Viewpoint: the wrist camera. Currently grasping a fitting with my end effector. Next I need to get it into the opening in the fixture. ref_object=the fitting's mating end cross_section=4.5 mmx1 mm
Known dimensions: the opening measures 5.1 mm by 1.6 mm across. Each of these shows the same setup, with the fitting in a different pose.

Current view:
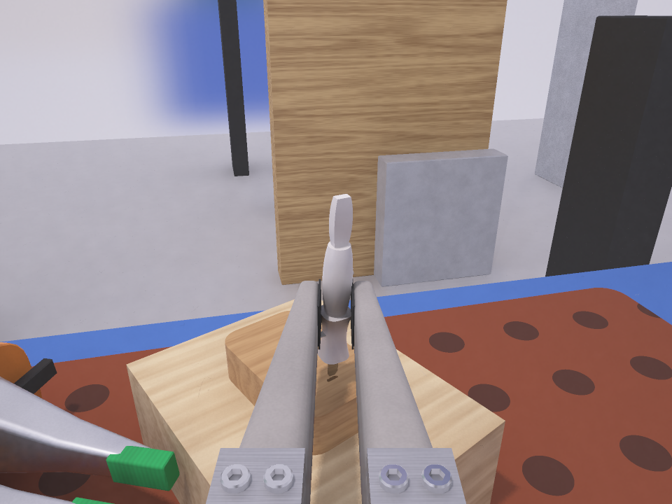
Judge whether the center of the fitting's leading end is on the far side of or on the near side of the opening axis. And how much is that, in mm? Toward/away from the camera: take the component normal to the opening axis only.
0 mm
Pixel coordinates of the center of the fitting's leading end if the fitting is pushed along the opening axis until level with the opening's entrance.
(331, 378)

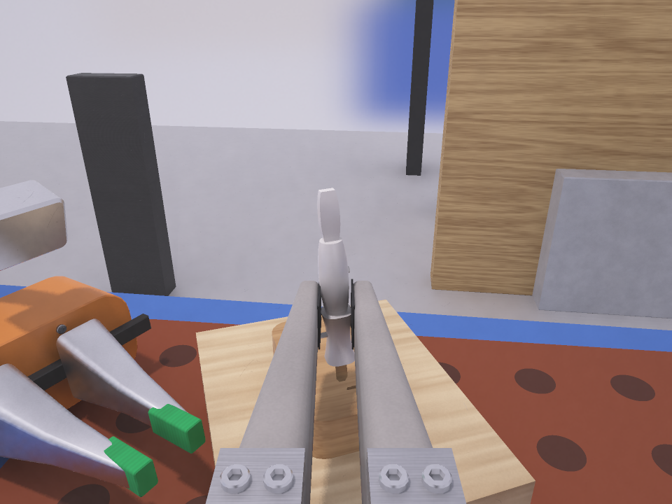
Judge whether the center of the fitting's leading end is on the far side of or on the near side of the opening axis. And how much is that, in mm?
0 mm
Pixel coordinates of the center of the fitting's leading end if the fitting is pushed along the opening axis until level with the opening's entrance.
(341, 386)

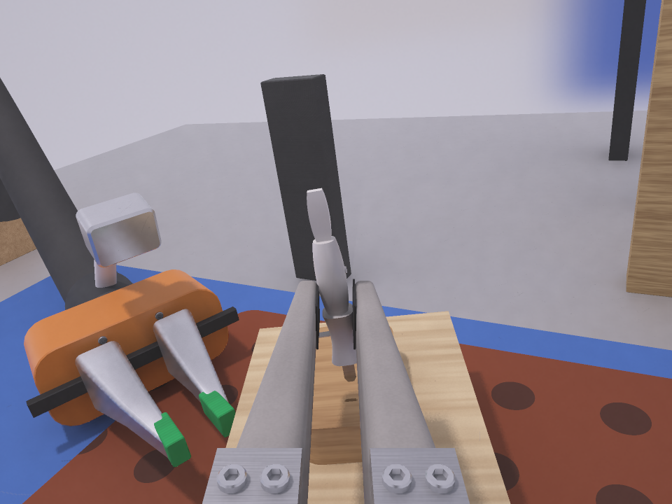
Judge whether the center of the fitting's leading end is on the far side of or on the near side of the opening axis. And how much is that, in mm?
Near side, 2 mm
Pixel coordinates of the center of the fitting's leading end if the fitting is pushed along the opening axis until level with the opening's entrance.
(354, 402)

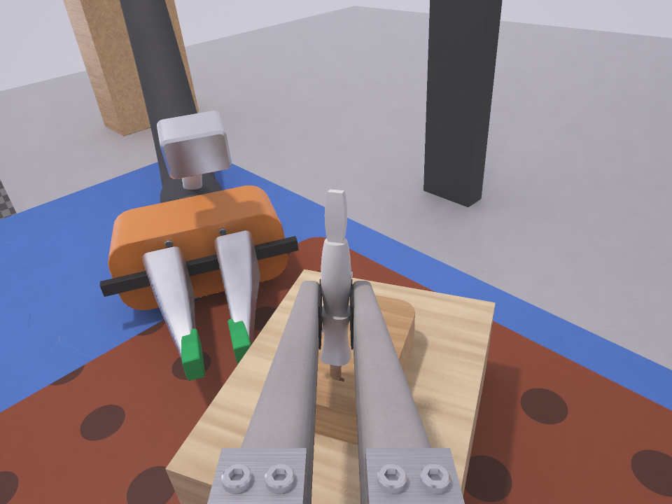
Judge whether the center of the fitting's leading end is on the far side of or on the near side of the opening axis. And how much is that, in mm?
Near side, 3 mm
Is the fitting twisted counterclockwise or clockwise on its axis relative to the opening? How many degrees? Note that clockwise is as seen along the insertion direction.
Counterclockwise, 4.8°
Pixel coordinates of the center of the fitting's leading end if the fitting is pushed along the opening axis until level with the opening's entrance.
(336, 384)

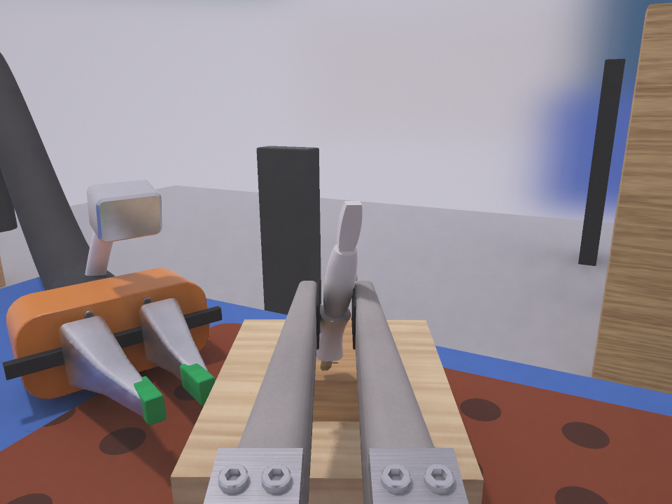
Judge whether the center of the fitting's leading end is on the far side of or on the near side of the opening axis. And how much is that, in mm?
Near side, 10 mm
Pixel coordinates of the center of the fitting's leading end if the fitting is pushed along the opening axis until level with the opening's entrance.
(325, 375)

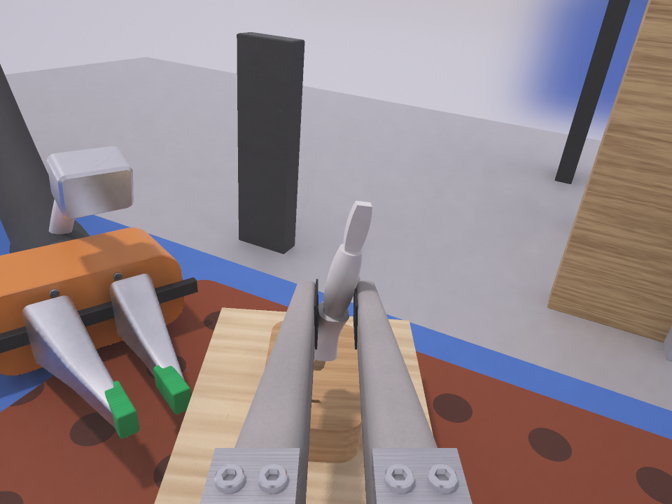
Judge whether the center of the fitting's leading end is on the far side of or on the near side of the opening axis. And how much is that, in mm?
Far side, 3 mm
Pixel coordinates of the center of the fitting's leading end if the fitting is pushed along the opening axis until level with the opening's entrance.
(315, 396)

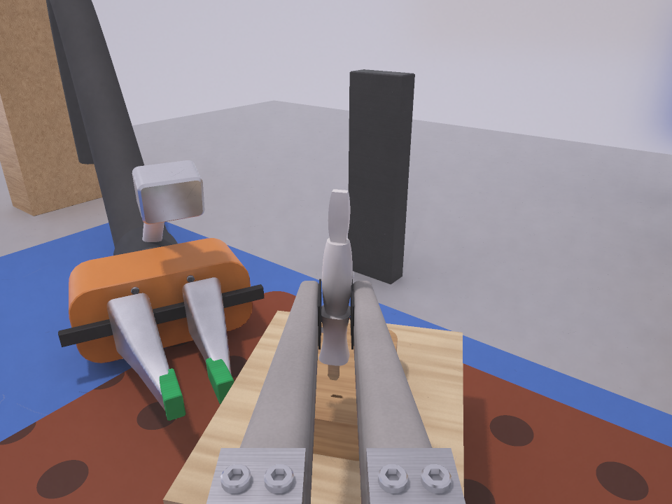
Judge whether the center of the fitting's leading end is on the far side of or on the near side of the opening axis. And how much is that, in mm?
Near side, 5 mm
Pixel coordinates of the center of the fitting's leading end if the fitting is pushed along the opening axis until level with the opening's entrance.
(333, 405)

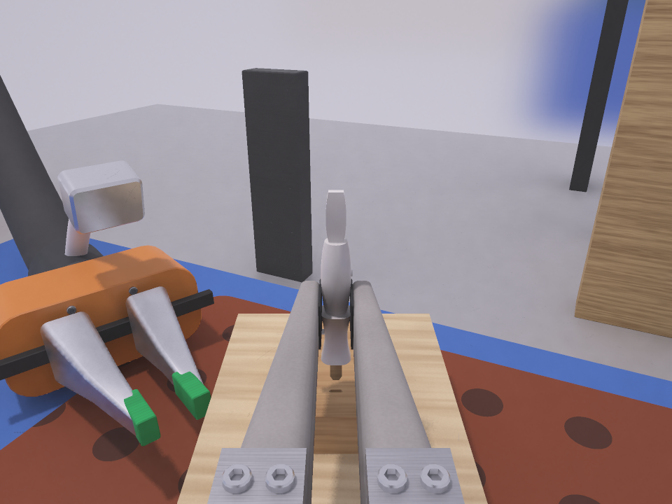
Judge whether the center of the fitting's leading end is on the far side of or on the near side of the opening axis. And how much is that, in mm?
0 mm
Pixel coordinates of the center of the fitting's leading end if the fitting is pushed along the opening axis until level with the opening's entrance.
(336, 390)
